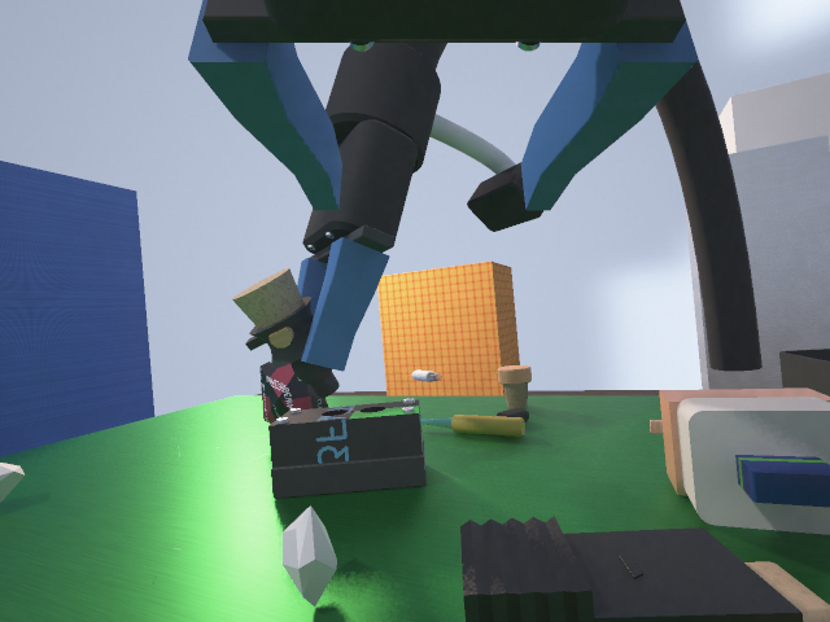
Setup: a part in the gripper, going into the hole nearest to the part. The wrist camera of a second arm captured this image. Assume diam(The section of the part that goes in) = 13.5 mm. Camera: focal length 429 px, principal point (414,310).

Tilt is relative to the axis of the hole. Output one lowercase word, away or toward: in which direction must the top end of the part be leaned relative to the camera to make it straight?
away
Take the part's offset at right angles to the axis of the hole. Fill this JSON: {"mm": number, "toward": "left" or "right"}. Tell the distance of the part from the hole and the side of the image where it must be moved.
{"mm": 1.9, "toward": "right"}
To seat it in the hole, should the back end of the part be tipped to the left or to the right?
right
